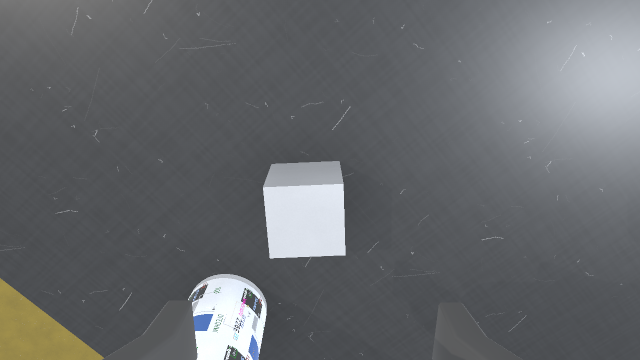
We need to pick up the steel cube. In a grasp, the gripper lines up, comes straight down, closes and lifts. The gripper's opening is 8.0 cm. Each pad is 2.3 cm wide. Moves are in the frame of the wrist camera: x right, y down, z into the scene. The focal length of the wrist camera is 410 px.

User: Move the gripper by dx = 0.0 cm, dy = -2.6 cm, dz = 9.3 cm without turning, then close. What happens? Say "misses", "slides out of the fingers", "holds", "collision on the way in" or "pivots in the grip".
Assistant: holds
